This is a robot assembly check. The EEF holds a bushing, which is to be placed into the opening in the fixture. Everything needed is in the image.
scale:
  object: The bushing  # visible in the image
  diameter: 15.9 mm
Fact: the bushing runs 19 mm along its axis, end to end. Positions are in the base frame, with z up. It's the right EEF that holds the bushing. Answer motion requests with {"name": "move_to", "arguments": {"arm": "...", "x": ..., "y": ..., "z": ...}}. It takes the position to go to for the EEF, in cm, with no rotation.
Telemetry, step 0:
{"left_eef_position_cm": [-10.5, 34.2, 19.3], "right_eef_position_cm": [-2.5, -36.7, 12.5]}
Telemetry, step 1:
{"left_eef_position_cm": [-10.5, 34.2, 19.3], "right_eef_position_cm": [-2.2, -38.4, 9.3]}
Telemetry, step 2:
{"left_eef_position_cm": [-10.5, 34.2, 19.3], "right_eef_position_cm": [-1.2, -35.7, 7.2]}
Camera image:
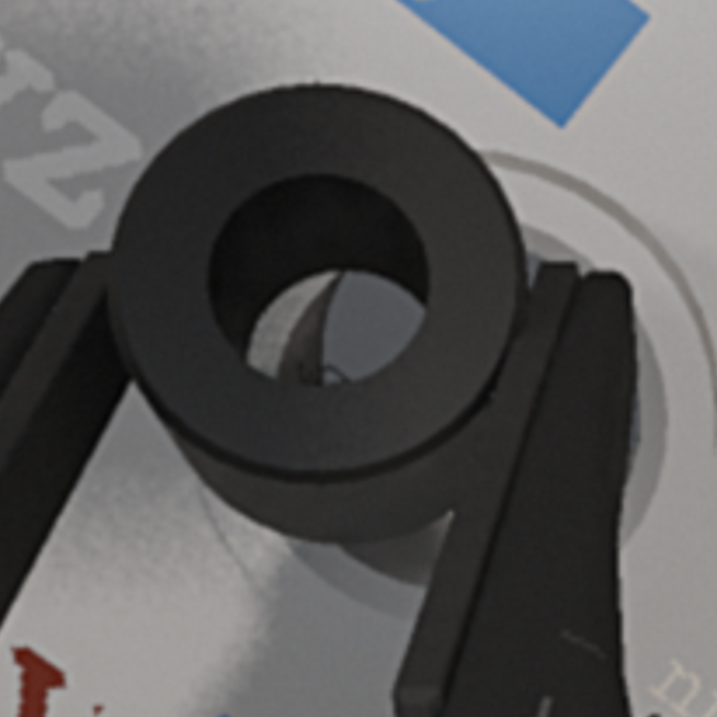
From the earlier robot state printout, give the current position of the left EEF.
[-10.5, 34.2, 19.3]
